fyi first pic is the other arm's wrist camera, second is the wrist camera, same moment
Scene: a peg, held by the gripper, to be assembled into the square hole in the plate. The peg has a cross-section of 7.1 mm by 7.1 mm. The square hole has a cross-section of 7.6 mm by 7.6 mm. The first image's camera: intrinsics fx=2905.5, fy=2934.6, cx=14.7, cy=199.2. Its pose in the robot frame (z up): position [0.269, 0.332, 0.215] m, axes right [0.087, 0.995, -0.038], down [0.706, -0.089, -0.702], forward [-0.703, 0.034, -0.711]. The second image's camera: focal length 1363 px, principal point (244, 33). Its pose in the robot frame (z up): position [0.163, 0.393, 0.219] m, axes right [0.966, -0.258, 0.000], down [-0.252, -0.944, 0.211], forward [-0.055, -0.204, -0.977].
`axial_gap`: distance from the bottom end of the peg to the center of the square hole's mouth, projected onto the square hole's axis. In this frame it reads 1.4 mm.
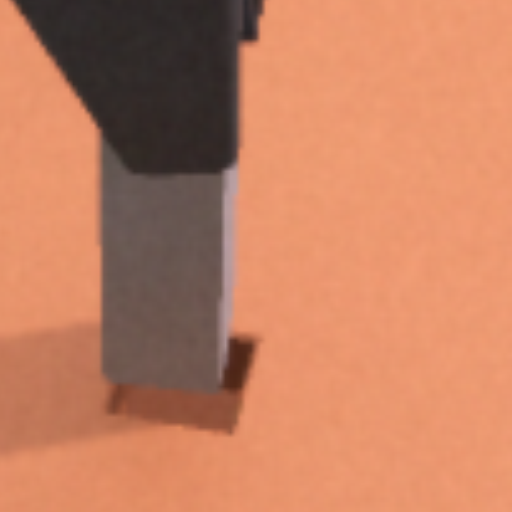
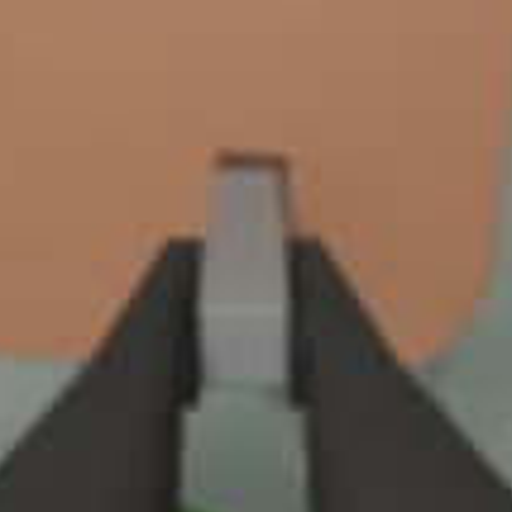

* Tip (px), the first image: (169, 348)
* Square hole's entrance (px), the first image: (181, 373)
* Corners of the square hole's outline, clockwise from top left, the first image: (135, 318), (255, 338), (229, 431), (107, 409)
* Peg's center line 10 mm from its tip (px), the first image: (169, 234)
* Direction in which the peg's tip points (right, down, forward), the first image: [0.03, 0.70, 0.71]
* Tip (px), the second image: (243, 201)
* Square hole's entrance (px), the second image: (250, 189)
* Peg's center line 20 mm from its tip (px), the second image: (243, 272)
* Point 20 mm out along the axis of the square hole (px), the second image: (251, 258)
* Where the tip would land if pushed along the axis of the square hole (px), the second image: (243, 197)
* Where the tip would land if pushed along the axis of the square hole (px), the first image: (169, 363)
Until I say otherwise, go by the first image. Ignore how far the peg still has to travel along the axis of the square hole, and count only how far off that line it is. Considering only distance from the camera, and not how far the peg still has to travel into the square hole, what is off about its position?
It is too far from the camera
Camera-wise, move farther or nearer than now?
Nearer
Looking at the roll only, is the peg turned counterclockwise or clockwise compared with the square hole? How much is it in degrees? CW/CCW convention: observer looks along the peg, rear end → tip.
5.0° counterclockwise
